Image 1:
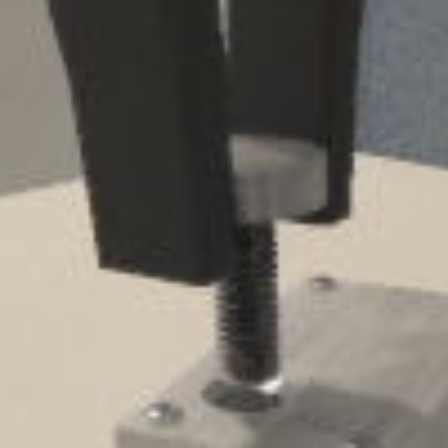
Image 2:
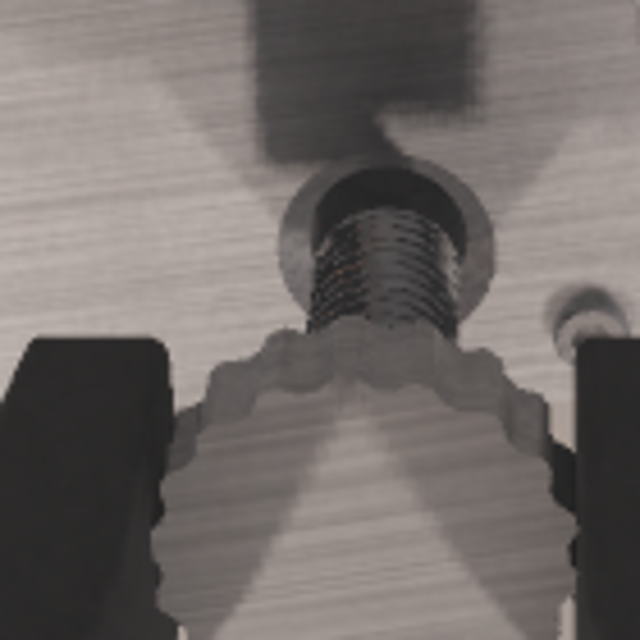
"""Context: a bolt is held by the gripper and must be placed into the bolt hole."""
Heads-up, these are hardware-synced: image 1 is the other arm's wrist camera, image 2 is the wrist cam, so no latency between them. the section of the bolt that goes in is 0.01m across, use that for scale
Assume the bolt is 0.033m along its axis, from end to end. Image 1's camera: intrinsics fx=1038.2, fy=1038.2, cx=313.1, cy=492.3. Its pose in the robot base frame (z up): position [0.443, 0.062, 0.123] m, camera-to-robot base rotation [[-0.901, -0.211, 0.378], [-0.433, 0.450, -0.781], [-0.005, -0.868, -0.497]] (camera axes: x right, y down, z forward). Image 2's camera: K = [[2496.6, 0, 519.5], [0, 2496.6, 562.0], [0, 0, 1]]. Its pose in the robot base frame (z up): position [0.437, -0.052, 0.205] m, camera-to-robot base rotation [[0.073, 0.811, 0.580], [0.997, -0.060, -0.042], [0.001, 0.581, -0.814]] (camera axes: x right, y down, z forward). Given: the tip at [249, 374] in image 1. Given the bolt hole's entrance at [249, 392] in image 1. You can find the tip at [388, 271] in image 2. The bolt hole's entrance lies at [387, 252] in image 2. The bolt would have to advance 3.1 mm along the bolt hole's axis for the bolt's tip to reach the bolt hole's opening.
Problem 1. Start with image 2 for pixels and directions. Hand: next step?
It's lined up and straight, so guide it straight in.
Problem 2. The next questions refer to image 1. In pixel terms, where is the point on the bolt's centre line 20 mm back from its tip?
[243, 246]
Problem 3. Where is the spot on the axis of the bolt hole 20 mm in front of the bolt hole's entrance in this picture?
[244, 266]
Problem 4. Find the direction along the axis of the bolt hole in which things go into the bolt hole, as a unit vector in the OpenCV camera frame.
[0.00, 0.87, 0.50]
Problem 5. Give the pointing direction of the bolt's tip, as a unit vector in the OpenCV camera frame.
[0.01, 0.87, 0.50]
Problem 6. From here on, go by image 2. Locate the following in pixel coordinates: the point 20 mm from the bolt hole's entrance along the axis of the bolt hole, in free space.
[373, 411]
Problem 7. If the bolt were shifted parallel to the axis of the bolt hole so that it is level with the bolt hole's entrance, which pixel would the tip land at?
[390, 249]
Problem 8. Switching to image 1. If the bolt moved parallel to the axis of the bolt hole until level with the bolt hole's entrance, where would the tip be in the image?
[249, 392]
